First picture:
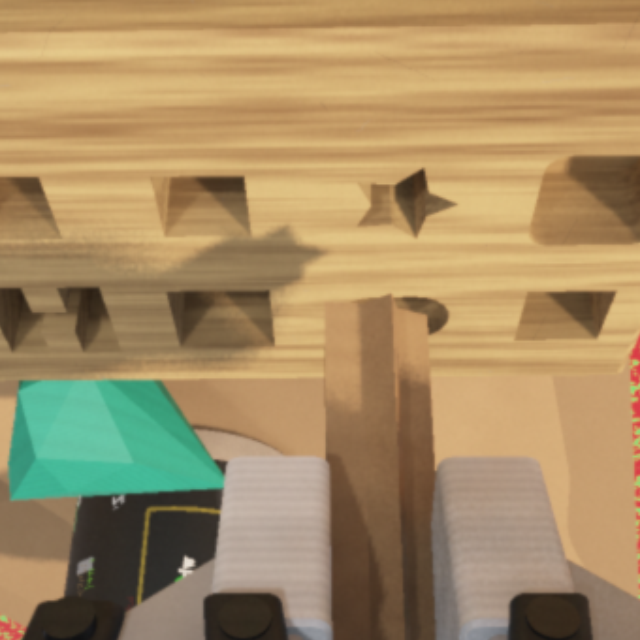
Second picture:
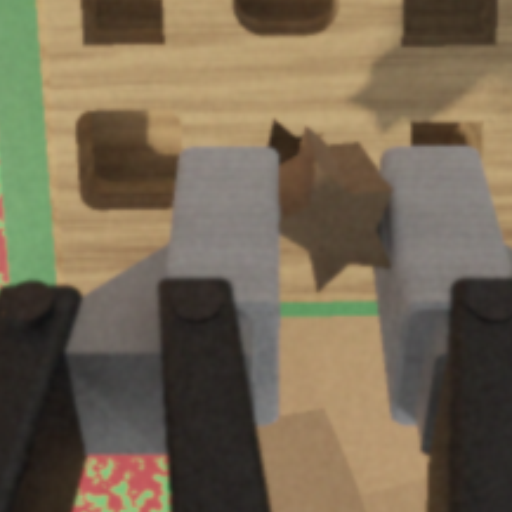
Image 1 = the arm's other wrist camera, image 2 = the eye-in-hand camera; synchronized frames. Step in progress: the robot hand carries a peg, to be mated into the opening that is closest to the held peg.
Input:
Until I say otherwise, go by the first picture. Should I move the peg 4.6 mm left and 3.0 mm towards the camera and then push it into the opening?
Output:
Not yet. That move goes the wrong way. Tilt the peg's back end 11° towards the camera, pivoting on its tip. Move the peg 4.6 mm right and 3.0 mm towards the camera. Then slide it straight in.
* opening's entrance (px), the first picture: (402, 205)
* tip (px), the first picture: (370, 315)
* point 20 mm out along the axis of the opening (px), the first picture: (410, 338)
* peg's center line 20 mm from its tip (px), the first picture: (375, 477)
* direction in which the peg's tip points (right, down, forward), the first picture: [-0.01, -0.93, 0.36]
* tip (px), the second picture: (320, 169)
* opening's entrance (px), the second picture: (287, 158)
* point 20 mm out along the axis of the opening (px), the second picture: (290, 206)
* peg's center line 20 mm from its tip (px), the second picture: (327, 194)
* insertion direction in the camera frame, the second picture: [0.00, -0.22, 0.98]
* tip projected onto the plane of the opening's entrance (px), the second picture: (315, 138)
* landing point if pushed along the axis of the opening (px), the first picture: (367, 222)
